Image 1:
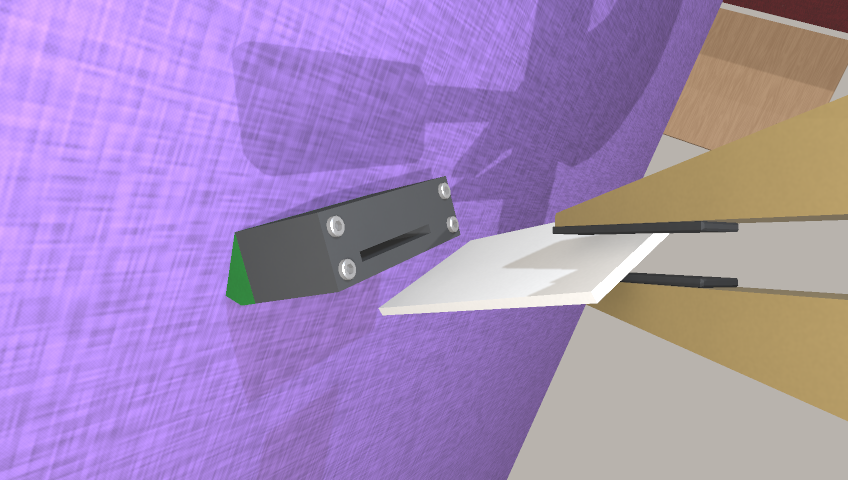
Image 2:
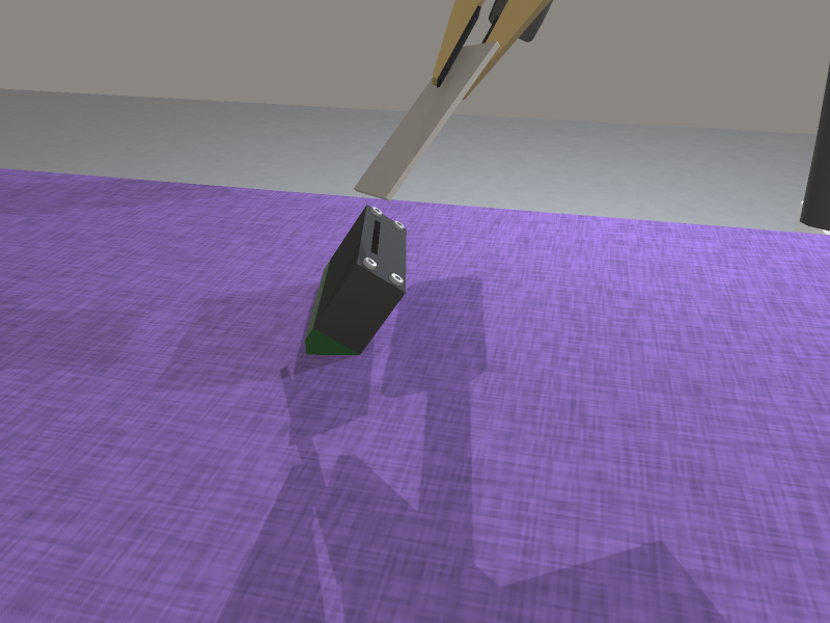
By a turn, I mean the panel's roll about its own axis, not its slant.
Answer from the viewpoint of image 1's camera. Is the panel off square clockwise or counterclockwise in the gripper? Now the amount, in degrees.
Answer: 31° counterclockwise
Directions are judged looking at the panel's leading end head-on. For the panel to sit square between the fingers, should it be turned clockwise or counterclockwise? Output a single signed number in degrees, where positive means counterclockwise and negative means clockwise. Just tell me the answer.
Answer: 31
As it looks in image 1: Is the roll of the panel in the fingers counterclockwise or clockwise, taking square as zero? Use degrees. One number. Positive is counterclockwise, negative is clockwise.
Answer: 31
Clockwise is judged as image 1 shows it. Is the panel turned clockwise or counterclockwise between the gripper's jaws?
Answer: Counterclockwise
